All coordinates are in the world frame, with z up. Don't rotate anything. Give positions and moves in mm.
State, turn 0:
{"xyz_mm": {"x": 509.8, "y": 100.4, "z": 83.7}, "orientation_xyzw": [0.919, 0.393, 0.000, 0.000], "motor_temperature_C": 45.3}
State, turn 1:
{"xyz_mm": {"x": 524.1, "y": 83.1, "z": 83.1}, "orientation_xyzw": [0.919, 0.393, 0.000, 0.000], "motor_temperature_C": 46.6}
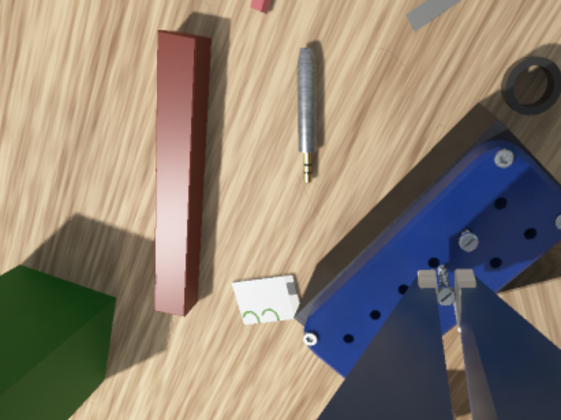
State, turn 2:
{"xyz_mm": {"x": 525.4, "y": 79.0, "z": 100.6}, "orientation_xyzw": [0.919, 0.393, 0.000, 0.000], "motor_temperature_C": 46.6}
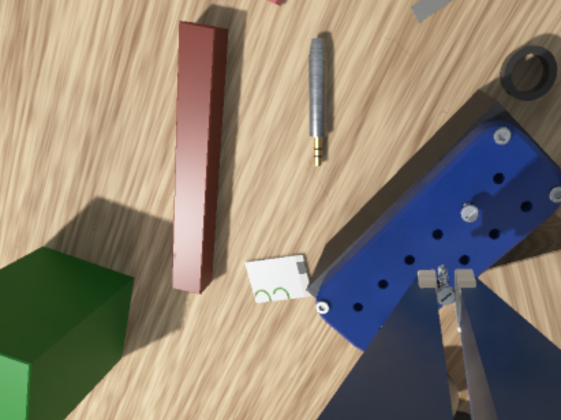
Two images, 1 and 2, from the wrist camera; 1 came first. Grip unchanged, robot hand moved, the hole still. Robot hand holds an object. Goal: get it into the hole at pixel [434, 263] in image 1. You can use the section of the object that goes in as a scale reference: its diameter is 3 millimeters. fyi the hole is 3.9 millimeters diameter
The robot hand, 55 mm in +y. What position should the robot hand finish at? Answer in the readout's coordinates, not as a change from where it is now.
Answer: {"x": 525.4, "y": 134.0, "z": 100.6}
